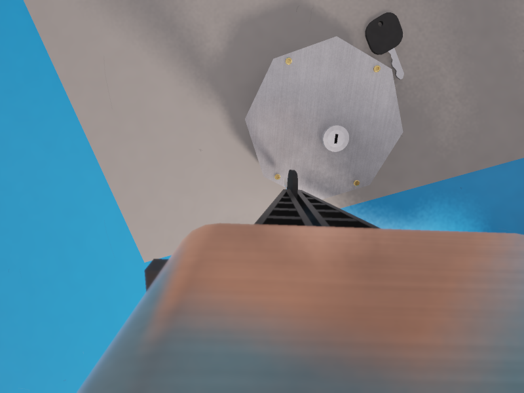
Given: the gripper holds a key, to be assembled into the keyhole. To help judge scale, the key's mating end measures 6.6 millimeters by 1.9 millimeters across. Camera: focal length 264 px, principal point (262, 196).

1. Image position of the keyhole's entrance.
(336, 138)
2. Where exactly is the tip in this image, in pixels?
(285, 180)
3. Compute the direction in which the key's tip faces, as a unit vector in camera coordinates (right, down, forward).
[-0.01, -0.25, 0.97]
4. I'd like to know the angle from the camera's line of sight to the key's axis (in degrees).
13°
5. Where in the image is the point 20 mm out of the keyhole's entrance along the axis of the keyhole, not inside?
(344, 140)
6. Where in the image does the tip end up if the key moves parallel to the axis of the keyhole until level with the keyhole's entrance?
(284, 179)
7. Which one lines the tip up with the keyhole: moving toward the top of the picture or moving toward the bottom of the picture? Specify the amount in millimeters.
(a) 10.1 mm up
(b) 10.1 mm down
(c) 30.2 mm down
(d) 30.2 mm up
d
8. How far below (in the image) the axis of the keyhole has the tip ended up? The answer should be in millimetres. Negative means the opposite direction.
30.2
